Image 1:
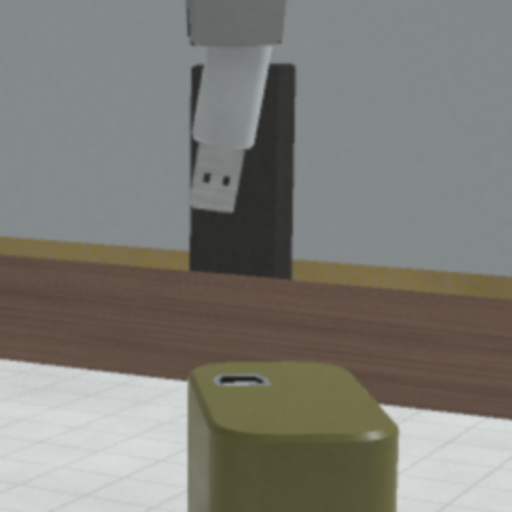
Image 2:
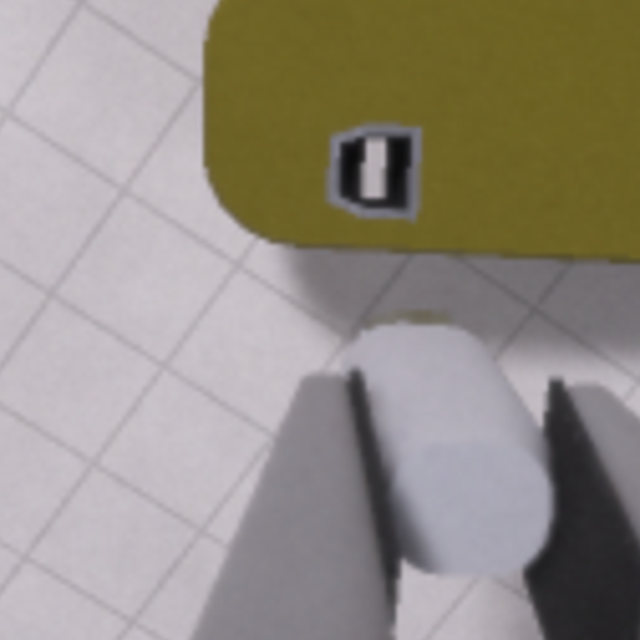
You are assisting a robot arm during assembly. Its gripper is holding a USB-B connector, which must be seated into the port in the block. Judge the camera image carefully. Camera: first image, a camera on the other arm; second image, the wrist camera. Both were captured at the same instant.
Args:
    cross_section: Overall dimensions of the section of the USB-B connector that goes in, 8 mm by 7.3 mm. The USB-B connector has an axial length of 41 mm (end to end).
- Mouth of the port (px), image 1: [240, 380]
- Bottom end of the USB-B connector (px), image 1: [210, 206]
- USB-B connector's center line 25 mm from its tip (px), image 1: [235, 70]
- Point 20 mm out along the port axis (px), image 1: [242, 275]
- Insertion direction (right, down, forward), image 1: [0.02, 0.98, 0.20]
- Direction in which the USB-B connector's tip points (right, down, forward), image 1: [-0.14, 0.94, 0.30]
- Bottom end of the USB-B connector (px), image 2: [401, 353]
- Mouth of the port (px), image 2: [374, 171]
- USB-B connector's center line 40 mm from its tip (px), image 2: [466, 504]
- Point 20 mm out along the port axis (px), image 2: [370, 232]
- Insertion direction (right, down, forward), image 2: [0.00, -0.30, 0.95]
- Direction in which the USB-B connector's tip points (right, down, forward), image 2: [-0.11, -0.15, 0.98]
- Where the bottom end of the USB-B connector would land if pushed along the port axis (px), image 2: [402, 230]
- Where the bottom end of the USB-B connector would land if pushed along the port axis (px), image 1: [208, 384]
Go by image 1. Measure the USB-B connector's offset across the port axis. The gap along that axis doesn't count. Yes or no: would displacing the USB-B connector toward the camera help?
No
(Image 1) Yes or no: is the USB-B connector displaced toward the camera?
Yes
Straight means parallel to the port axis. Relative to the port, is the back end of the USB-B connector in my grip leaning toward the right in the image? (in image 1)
Yes
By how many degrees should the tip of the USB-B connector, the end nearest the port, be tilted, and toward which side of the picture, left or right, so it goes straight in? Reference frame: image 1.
10° to the right
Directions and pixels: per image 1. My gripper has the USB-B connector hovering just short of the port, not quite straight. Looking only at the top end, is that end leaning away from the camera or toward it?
Toward the camera.
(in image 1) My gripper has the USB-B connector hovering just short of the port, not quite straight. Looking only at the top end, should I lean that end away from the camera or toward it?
Away from the camera.
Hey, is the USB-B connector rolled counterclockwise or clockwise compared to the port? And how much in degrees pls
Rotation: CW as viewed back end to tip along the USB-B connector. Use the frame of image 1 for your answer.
Clockwise, 3°
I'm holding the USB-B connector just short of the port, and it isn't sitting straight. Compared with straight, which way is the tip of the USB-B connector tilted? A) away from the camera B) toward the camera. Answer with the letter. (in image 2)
A
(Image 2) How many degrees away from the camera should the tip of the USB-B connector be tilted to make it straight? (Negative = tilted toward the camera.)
-9°
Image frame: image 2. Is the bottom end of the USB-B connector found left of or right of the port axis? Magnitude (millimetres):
Right, 3.3 mm
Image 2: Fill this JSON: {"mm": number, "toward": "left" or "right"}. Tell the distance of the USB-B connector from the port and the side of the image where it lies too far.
{"mm": 3.3, "toward": "right"}
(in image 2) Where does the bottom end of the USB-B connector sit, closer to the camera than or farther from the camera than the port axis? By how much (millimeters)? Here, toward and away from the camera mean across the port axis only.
Farther, 6.5 mm
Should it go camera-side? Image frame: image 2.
Yes.
